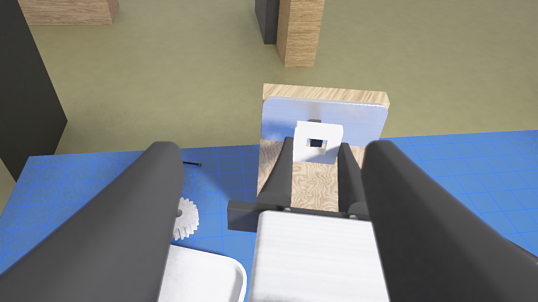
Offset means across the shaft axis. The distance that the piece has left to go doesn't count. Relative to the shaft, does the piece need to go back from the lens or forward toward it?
Back from the lens, 9 mm.
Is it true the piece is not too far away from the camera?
Yes
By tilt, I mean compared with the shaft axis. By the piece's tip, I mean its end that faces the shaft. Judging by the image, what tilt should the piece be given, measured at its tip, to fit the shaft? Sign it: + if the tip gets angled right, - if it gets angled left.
-3.1°
